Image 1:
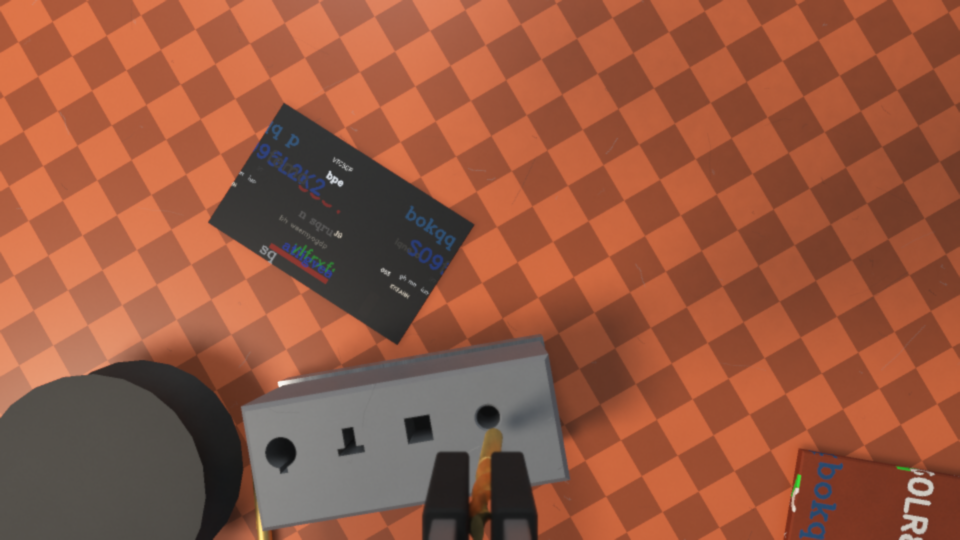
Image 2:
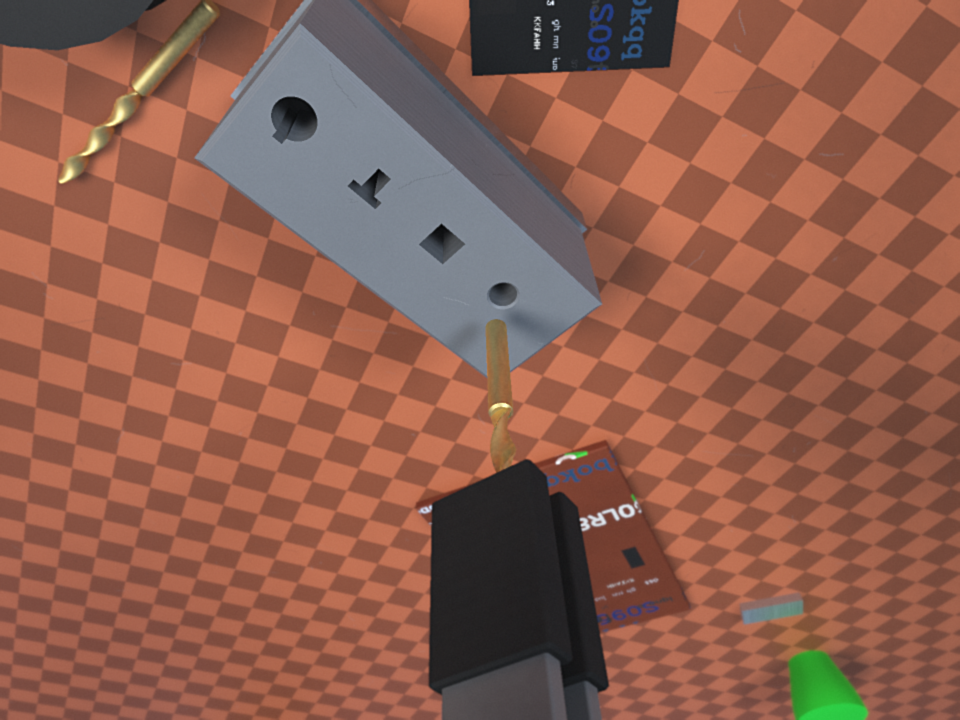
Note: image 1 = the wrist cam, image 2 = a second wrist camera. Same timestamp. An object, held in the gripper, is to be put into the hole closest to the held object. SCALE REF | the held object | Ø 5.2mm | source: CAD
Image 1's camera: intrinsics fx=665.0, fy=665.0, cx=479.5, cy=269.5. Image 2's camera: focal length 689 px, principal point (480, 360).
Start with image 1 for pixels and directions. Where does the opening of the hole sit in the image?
(488, 417)
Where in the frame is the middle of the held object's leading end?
(493, 436)
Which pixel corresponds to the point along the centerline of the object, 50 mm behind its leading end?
(484, 492)
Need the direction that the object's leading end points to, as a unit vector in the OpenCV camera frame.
[0.06, 0.02, 1.00]
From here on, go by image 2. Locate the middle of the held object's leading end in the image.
(495, 326)
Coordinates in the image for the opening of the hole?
(503, 295)
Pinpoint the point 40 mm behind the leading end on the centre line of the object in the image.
(502, 441)
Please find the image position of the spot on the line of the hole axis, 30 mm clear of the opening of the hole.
(510, 373)
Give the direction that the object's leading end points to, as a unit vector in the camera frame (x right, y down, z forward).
[-0.02, -0.61, 0.79]
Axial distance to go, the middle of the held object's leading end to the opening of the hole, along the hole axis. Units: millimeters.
8 mm
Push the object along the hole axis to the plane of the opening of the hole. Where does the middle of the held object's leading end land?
(494, 307)
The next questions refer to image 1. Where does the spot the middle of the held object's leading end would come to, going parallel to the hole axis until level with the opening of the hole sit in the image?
(493, 430)
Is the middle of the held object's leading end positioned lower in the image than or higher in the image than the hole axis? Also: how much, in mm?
Lower, 4 mm
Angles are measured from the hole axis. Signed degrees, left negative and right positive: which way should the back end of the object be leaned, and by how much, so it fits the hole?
+2°
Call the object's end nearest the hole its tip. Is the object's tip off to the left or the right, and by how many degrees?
The right, 2°
